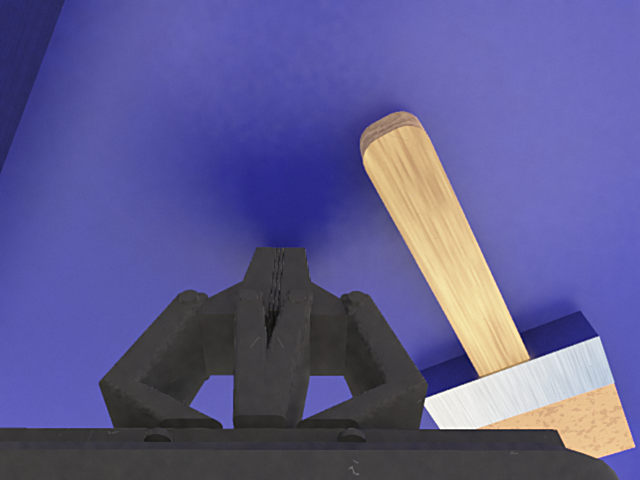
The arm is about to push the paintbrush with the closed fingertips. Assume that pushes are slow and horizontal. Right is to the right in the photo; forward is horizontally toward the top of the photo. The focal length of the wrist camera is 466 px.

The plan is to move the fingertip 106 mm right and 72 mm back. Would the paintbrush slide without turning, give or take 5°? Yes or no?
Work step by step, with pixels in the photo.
The push goes from (281, 276) to (555, 419).
In the photo, it goes mostly right.
The center of mass is at (505, 368).
The push's line passes below the center of mass.
Pushing right, below the center of mass, turns it counterclockwise.
Answer: No

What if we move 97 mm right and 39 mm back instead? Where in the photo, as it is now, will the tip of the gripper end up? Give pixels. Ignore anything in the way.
(554, 361)
